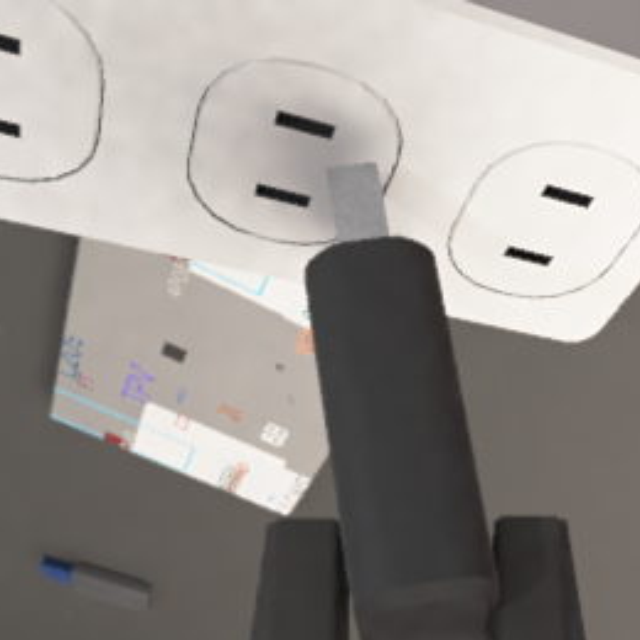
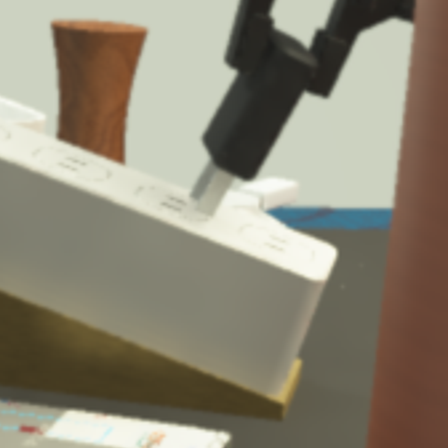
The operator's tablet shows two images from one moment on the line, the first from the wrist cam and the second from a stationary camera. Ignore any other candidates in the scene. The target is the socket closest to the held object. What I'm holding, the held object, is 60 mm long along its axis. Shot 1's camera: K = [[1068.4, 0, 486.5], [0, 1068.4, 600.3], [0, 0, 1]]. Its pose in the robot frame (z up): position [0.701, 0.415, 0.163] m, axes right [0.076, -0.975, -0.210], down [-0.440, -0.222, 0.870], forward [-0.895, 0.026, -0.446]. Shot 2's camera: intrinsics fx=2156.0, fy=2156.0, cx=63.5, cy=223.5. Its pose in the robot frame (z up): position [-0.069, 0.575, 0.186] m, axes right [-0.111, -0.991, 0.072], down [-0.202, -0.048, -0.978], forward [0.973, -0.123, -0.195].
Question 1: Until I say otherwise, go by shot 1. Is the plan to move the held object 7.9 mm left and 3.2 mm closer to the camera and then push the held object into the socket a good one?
No. Swing the held object's tail end 9 degrees left, pivoting on its leading end. Turn it 20 degrees clockwise, as seen from its tail end. Then make that move, and guide it straight in.
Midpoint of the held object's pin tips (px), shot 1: (355, 201)
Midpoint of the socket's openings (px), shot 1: (293, 162)
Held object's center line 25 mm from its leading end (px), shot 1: (383, 369)
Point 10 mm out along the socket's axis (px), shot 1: (290, 225)
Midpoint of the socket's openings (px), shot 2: (173, 203)
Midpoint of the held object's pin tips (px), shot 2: (200, 206)
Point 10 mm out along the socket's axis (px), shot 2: (184, 174)
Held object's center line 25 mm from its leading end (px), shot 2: (238, 139)
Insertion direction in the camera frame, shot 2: [-0.33, 0.92, 0.24]
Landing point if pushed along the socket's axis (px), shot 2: (197, 213)
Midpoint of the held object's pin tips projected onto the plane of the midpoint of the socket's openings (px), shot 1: (355, 186)
